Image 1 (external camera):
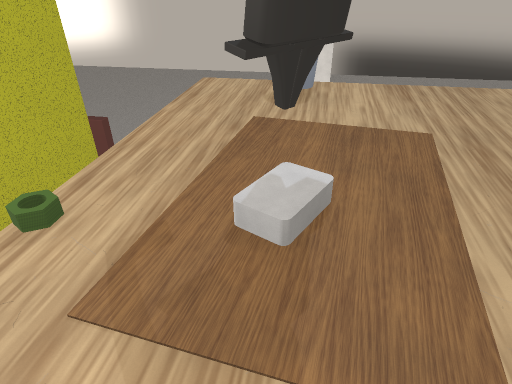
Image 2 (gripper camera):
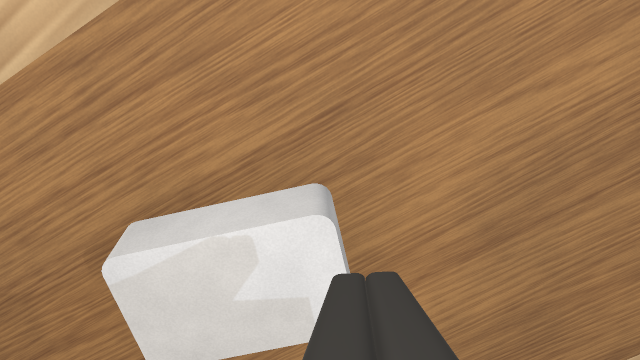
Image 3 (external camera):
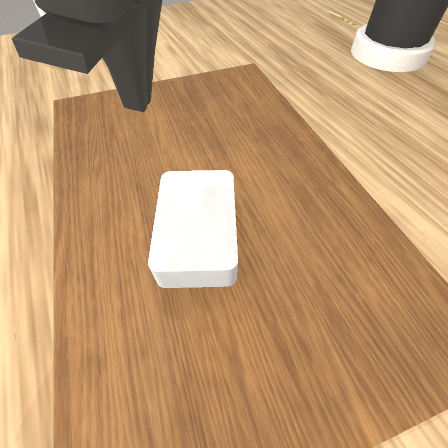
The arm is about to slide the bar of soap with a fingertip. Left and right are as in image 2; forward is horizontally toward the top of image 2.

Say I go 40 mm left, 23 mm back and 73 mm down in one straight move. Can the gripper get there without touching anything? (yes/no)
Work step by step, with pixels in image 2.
Path of the gripper's tip: (364, 290) to (232, 219)
Height above the table: 71 mm to -2 mm
After 57 mm, a finger hits the bar of soap at (277, 247).
Answer: no
